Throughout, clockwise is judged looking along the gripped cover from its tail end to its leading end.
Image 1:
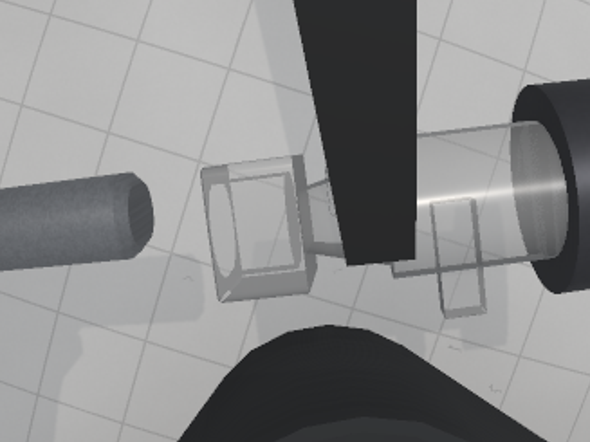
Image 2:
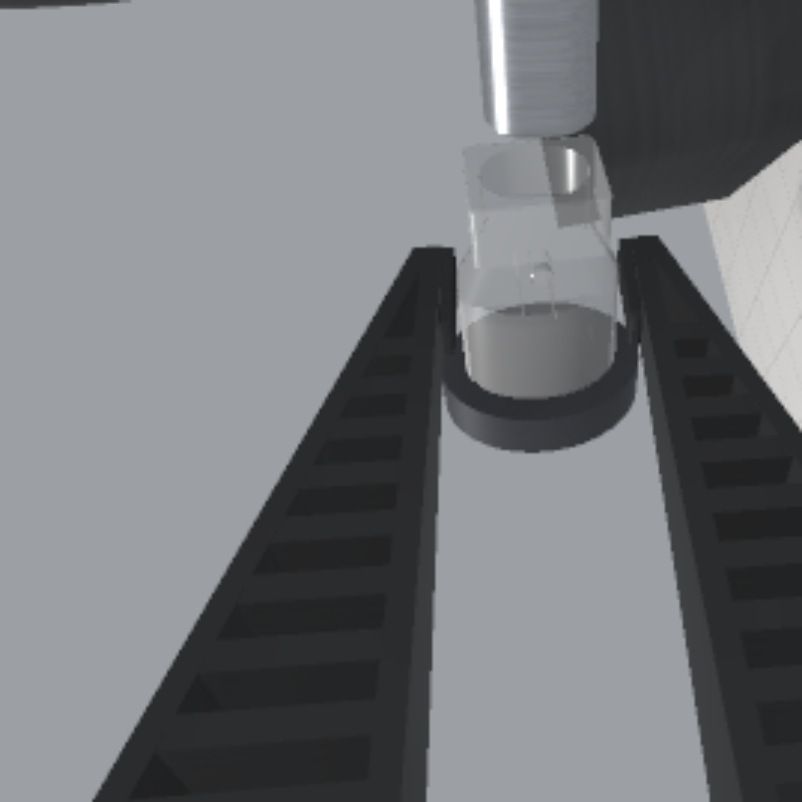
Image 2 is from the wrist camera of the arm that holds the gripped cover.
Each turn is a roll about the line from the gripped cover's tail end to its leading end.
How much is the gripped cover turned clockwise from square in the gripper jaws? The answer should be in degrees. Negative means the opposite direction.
4.7
